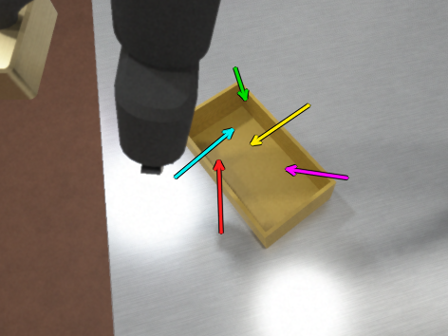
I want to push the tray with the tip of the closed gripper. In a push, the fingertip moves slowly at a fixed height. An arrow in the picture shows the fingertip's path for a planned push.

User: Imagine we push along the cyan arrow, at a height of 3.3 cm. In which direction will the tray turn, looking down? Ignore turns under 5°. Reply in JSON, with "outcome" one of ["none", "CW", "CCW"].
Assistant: {"outcome": "CW"}
